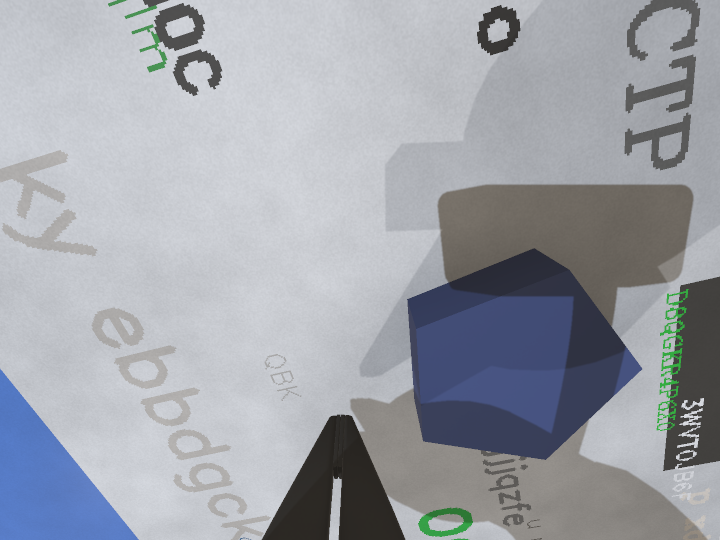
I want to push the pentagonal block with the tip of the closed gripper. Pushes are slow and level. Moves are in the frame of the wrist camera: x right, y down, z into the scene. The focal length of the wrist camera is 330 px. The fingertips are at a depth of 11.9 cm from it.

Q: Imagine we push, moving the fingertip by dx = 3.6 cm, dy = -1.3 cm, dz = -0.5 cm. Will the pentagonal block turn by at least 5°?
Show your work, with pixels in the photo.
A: The push goes from (341, 420) to (444, 387).
In the photo, it goes mostly right.
The center of mass is at (505, 361). Projected to the push's height, it's at (508, 366).
The push's line passes through the center of mass.
Pushing right, through the center of mass, slides it with almost no turn.
Answer: No.

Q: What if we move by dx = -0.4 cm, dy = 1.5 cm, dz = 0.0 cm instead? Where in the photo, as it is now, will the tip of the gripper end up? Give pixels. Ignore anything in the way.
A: (330, 462)

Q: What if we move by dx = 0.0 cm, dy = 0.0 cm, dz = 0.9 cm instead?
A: (342, 409)

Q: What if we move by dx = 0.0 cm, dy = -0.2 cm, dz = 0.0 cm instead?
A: (341, 415)
